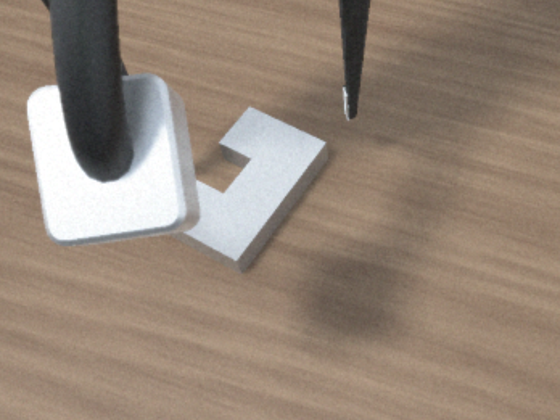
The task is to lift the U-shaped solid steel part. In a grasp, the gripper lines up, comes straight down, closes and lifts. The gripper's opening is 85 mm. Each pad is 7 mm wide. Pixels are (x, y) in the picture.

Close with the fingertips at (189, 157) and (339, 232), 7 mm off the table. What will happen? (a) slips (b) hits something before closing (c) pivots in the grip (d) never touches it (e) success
e
